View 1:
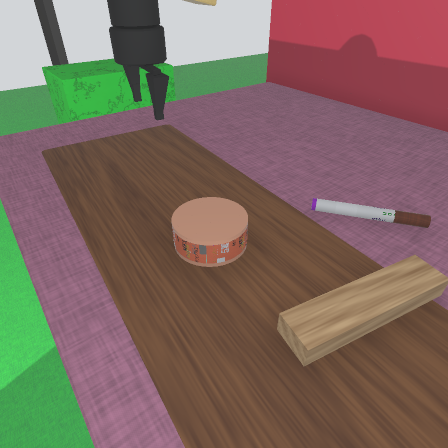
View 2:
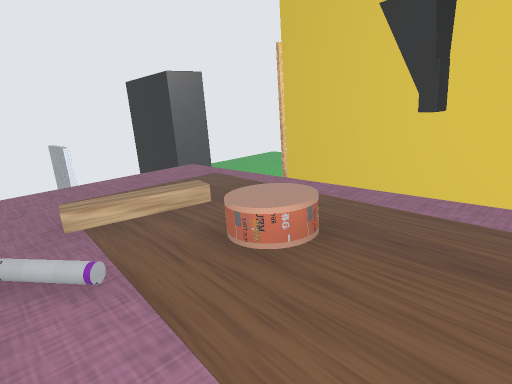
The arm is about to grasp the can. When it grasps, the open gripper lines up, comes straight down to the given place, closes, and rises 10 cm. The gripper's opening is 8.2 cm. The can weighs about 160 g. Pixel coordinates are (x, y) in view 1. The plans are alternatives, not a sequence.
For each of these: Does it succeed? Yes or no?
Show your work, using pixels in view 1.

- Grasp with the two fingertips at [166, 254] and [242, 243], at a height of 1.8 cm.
Way in: a finger hits the can at [243, 228].
Answer: No

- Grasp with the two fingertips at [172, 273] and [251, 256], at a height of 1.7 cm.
Way in: clear.
Between the pads: nothing. They close 1.0 cm to the side of it.
Answer: No
